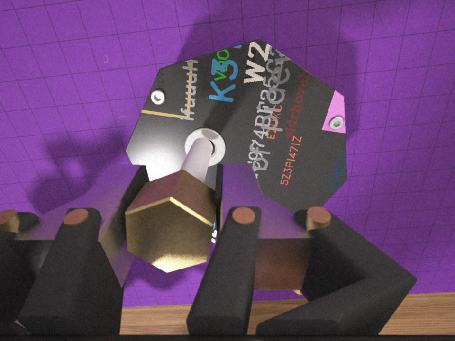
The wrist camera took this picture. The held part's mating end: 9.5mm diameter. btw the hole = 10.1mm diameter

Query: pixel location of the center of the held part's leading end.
x=202, y=147

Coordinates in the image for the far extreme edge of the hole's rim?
x=202, y=157

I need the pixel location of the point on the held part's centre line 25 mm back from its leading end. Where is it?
x=193, y=172

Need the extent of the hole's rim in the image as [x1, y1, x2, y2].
[194, 139, 214, 157]

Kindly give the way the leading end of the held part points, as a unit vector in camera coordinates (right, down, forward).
[0.04, -0.44, 0.90]

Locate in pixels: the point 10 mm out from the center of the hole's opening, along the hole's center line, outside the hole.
x=202, y=157

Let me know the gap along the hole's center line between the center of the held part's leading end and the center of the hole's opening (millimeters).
8.8

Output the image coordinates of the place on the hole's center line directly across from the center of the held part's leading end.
x=202, y=156

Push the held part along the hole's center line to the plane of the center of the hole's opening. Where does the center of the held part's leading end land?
x=204, y=140

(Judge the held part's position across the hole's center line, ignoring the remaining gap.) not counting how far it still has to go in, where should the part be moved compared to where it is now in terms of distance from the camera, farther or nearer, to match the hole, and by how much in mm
farther, 4.1 mm

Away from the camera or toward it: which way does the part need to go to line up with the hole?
away

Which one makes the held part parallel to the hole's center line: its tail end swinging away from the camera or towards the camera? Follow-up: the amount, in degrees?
1.2° away

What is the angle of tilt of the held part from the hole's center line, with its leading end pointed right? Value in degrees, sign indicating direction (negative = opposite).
1.4

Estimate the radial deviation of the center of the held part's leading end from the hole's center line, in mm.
4.3
